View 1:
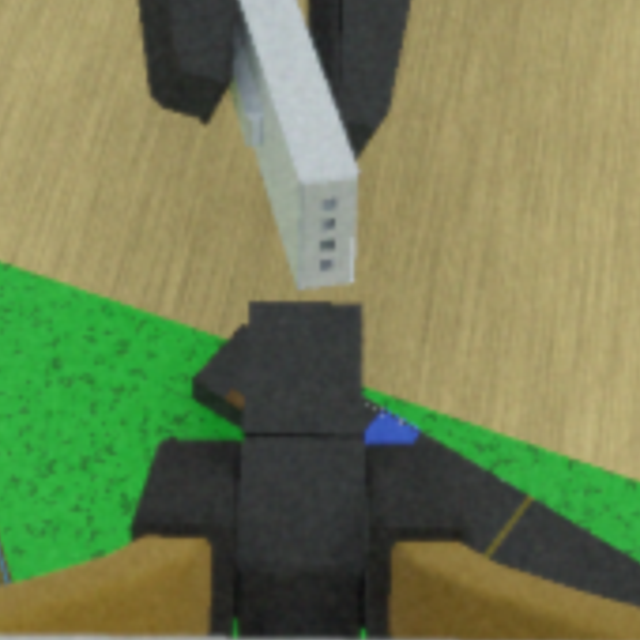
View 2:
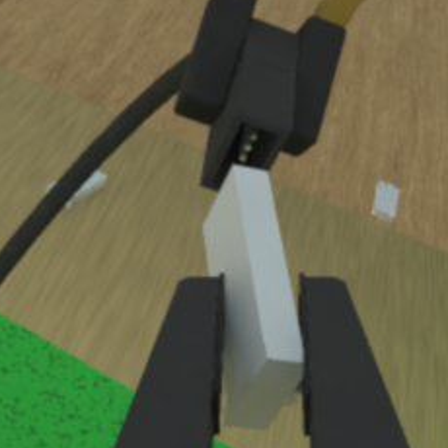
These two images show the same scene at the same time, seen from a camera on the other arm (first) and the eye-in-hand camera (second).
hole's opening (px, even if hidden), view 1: (304,370)
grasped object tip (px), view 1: (327,235)
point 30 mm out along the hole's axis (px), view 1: (310,116)
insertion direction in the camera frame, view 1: [0.00, 0.71, -0.70]
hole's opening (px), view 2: (244,160)
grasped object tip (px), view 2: (234,197)
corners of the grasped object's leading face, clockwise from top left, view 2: (232,163), (267,169), (235,229), (202,224)
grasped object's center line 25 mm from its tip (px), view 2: (261,360)
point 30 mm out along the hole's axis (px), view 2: (223,324)
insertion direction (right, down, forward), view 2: [0.07, -0.65, 0.76]
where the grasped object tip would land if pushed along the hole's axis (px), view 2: (241,140)
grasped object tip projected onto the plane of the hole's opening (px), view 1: (327,342)
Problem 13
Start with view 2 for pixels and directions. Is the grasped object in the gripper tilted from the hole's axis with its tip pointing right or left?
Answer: left
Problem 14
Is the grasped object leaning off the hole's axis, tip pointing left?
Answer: yes
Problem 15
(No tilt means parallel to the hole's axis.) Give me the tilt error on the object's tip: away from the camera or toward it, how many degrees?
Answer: Toward the camera, 4°
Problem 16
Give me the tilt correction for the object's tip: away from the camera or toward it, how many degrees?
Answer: Away from the camera, 4°
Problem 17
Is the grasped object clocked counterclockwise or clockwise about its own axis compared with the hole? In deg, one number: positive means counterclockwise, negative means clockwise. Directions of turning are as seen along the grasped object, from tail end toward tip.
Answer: 0
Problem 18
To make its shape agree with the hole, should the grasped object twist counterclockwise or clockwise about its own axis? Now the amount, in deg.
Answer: 0°
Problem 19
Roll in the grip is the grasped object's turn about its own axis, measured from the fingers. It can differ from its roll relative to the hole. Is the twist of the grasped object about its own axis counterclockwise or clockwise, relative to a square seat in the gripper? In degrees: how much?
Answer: clockwise, 22°
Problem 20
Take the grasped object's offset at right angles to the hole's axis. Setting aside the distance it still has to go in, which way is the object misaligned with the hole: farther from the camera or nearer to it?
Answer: Nearer
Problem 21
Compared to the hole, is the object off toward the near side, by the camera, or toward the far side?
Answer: Toward the near side, 3 mm.
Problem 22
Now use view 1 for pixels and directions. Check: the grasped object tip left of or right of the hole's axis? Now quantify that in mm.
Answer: right, 2 mm
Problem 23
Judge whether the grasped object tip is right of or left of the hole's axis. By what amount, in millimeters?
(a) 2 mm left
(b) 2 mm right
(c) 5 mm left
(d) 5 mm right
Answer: b
